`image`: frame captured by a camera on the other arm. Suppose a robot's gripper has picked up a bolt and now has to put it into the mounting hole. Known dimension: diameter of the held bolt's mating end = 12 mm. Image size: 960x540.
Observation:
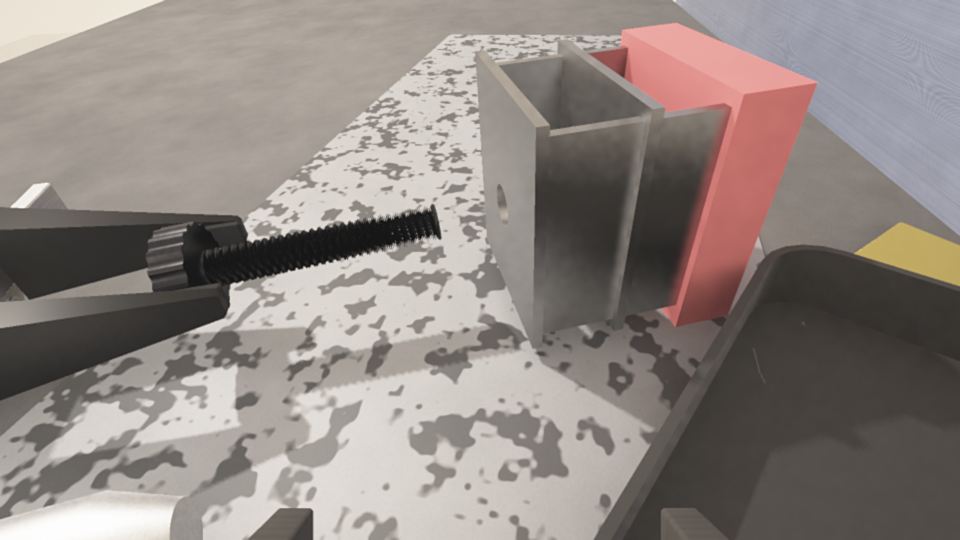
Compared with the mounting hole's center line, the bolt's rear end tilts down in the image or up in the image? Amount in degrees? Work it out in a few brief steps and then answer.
Tip at (438, 221)
50 mm back along its center line: (275, 255)
If it were straight, that would be at (273, 250)
The difference has a component of 4.8 px down in the image
At about 3.36 px/mm, that's 4.8 / 3.36 = 1.4 mm
Its rear end leans asin(1.4 / 50) = 2° that way, so its tip points up in the image
Answer: 2° down
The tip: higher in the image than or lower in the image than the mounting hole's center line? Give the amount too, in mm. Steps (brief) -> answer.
Tip at (438, 221), mounting hole at (502, 205)
Gap along the axis ≈ 20.8 mm
Pushed straight in, it lands at (502, 210)
Its miss has a component of 4.7 px down in the image
Scale that way ≈ 3.18 px/mm
Offset = 4.7 / 3.18 = 1.5 mm
Answer: 1.5 mm lower
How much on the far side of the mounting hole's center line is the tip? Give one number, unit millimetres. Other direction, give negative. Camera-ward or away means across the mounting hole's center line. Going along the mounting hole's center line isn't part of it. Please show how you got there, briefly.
Tip at (438, 221), mounting hole at (502, 205)
Gap along the axis ≈ 20.8 mm
Pushed straight in, it lands at (502, 210)
Its miss has a component of 0.8 px farther from the camera
Scale that way ≈ 0.64 px/mm
Offset = 0.8 / 0.64 = 1.2 mm
Answer: 1.2
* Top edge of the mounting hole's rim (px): (498, 184)
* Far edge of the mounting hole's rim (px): (498, 206)
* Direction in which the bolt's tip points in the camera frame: [0.97, -0.22, 0.11]
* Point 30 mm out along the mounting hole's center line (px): (407, 222)
